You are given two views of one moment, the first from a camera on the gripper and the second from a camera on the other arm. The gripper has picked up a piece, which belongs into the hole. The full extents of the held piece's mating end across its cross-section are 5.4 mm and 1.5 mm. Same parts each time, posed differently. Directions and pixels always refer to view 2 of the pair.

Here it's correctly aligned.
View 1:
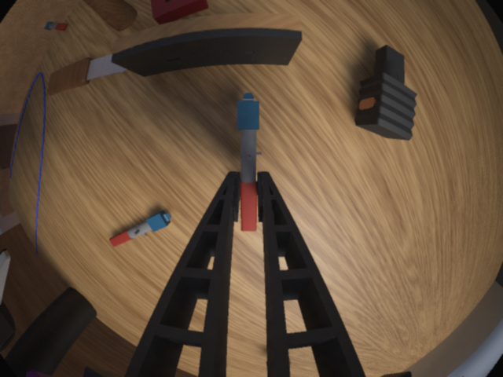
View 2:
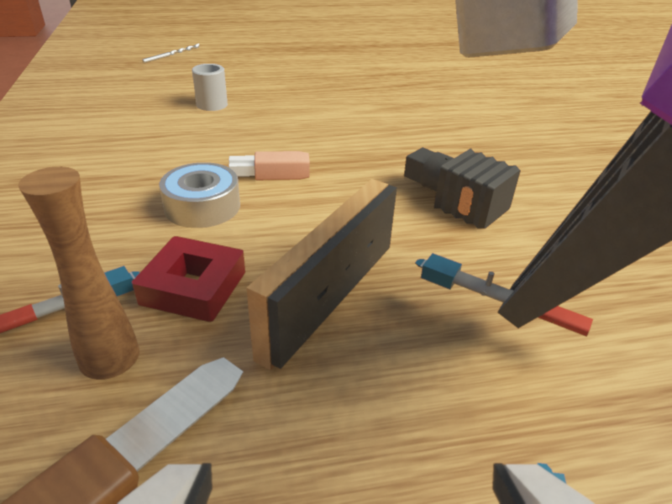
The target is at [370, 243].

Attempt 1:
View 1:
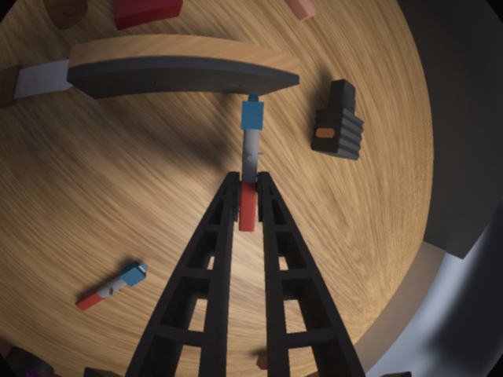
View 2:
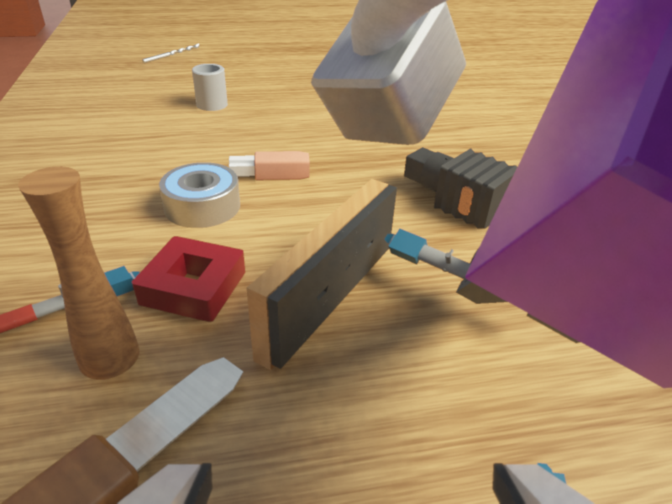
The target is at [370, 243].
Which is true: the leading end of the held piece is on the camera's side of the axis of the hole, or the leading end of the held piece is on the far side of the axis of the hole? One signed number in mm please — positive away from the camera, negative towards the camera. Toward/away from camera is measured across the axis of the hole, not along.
8.6

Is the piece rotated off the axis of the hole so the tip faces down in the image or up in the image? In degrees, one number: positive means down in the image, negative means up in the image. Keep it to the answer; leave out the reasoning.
-2

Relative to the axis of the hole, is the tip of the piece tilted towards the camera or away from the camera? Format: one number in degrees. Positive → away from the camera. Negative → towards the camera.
2
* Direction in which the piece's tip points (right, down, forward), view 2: [-0.82, -0.38, 0.43]

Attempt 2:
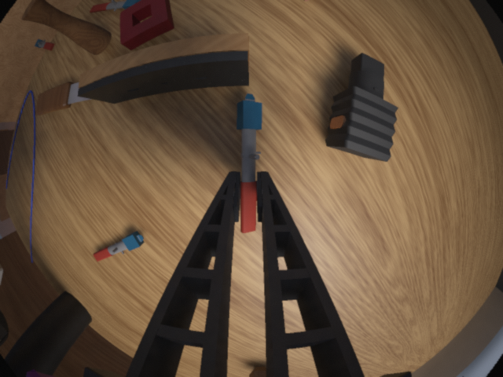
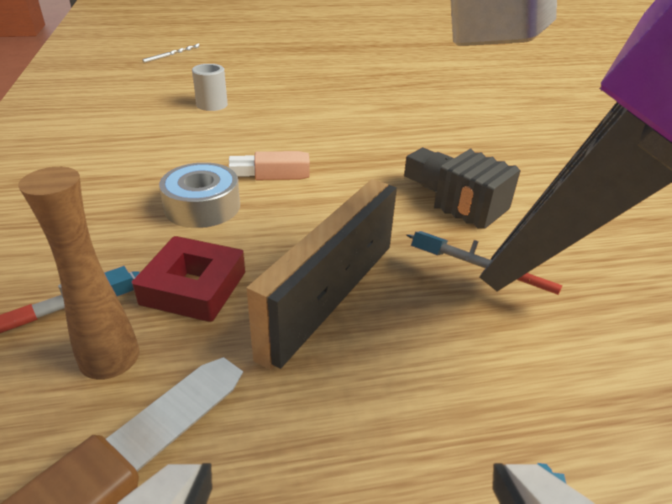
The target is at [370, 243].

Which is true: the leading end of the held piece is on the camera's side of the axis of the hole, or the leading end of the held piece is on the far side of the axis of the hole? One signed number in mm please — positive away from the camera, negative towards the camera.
22.1

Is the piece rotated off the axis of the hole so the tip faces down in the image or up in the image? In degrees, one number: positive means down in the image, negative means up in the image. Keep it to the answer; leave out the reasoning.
0

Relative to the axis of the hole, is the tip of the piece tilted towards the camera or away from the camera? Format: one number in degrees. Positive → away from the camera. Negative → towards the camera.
1
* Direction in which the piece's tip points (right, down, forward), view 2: [-0.85, -0.34, 0.41]

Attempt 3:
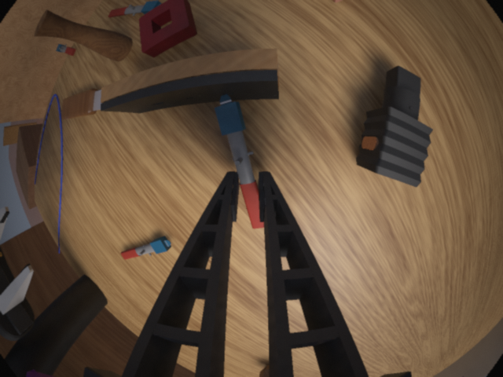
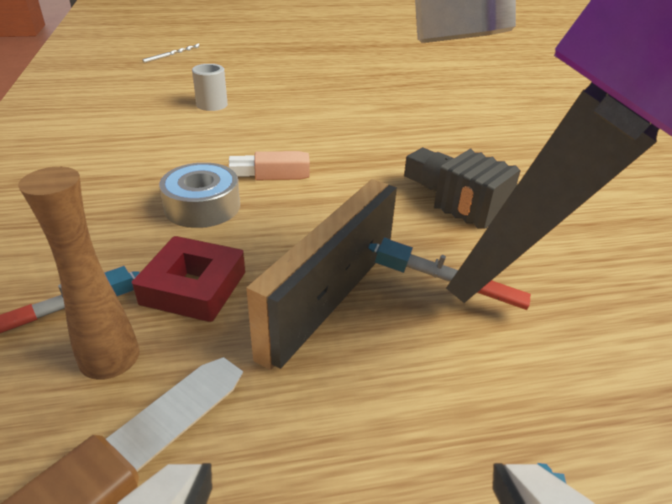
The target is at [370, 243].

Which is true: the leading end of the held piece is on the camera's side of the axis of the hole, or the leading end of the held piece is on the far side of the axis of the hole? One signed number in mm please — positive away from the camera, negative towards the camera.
-1.4

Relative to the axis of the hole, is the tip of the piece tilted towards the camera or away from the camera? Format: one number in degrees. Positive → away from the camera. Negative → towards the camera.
-15
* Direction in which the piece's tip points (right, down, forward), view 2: [-0.93, -0.33, 0.14]

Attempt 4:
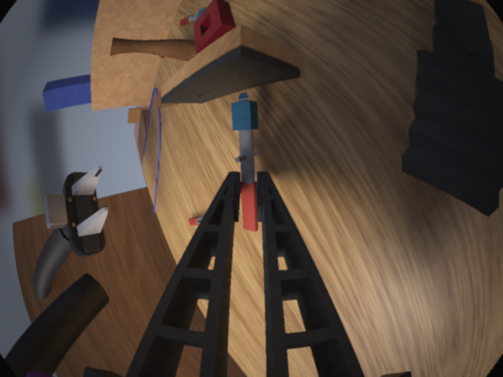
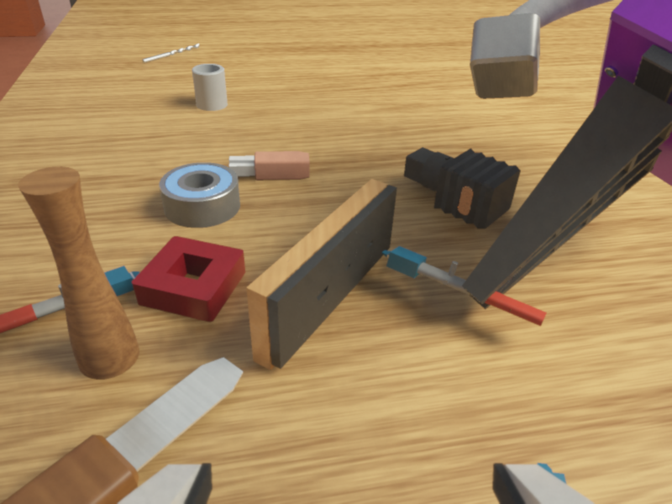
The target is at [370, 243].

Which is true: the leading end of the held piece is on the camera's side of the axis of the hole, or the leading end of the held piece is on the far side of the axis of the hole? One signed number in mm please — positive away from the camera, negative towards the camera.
1.8

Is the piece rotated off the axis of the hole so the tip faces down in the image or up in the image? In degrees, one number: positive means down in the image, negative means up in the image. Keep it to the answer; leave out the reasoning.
-2

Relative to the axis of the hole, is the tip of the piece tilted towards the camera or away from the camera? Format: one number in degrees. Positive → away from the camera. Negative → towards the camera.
-1
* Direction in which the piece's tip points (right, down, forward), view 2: [-0.85, -0.37, 0.38]
